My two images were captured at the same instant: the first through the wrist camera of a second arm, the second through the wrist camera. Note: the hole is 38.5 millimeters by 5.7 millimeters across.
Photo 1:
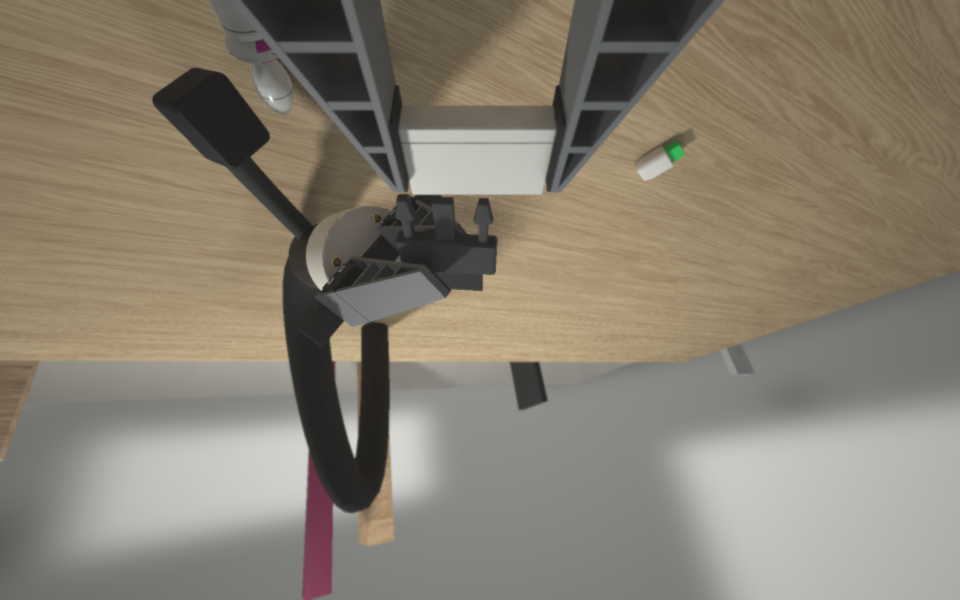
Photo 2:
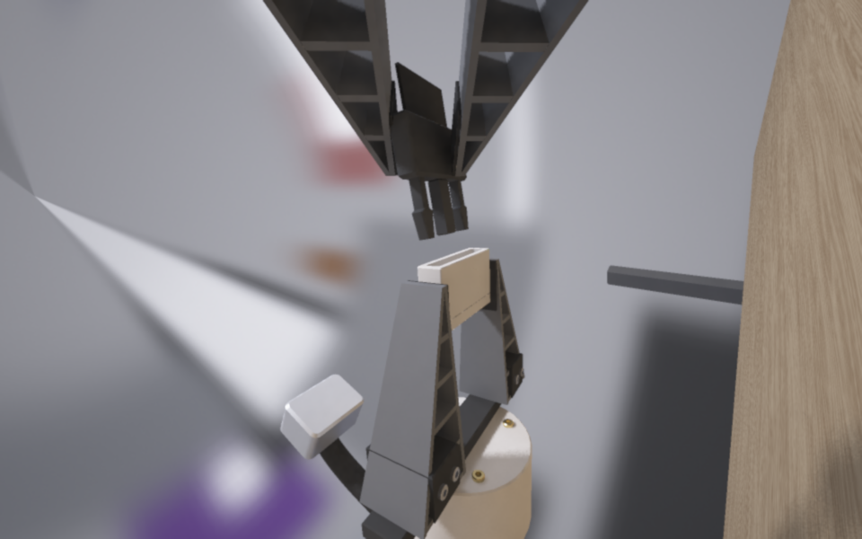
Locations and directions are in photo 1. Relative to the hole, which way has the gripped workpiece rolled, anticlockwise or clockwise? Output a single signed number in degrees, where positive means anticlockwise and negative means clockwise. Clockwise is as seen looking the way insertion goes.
4.7
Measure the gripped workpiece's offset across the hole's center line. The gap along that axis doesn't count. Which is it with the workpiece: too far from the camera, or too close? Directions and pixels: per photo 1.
Too far from the camera, 3.5 mm.
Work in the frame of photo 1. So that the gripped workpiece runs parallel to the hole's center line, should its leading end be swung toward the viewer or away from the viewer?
Toward
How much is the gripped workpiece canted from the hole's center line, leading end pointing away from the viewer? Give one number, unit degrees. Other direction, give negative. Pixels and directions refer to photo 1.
8.3
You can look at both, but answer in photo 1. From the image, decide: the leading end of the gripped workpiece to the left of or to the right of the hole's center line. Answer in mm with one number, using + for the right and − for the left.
-12.3
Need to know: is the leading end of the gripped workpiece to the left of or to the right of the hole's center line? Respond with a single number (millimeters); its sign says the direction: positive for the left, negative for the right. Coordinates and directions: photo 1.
12.3
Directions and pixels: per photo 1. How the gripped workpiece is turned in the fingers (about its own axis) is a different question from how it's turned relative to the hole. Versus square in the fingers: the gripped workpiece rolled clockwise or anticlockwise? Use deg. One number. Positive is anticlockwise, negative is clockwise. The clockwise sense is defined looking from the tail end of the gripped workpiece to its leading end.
-28.7
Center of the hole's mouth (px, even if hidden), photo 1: x=477, y=183
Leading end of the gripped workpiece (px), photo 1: x=442, y=199
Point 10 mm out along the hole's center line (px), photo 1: x=477, y=204
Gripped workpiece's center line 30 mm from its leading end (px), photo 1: x=448, y=256
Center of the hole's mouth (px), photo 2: x=457, y=256
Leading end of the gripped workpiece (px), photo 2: x=446, y=234
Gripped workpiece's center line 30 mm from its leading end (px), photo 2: x=432, y=146
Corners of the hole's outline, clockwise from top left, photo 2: x=424, y=265, x=471, y=248, x=483, y=248, x=438, y=266
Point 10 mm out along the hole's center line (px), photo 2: x=456, y=231
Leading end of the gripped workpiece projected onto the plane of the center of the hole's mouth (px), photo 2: x=447, y=262
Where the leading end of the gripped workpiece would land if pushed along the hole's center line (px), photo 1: x=439, y=178
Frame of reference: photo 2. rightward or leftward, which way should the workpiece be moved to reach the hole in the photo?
rightward
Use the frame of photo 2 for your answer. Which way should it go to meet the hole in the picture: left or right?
Right
